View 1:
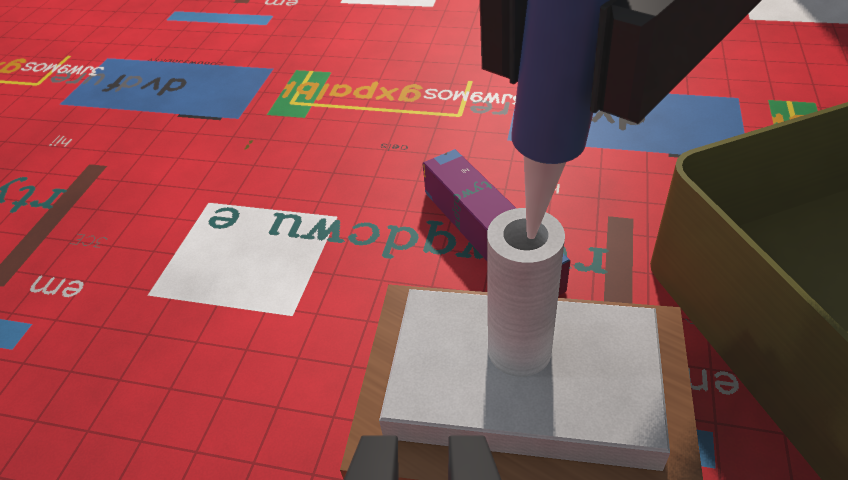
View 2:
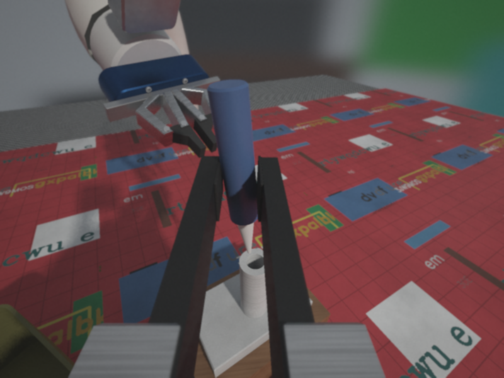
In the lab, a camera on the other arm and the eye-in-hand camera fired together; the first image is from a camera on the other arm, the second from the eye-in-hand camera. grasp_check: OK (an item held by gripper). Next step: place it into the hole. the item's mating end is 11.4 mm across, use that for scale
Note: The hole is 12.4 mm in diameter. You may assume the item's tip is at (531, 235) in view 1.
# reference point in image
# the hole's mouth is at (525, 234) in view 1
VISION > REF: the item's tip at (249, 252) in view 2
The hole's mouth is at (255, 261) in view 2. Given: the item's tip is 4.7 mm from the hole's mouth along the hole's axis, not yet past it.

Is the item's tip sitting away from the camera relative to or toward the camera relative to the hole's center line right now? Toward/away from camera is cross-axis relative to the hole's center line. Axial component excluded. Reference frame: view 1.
Toward
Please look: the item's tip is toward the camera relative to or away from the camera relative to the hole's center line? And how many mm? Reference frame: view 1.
Toward, 5.2 mm
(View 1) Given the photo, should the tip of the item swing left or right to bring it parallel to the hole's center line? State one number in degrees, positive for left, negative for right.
-4
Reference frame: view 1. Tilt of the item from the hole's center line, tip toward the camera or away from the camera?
Away
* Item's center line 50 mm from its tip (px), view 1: (559, 77)
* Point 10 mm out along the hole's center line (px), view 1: (527, 207)
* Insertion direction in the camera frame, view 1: [0.07, 0.70, 0.71]
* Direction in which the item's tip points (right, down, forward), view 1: [0.00, 0.66, 0.75]
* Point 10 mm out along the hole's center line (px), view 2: (255, 251)
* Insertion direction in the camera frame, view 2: [-0.01, 0.81, 0.59]
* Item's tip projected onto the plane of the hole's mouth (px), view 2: (249, 256)
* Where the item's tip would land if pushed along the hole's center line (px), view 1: (530, 248)
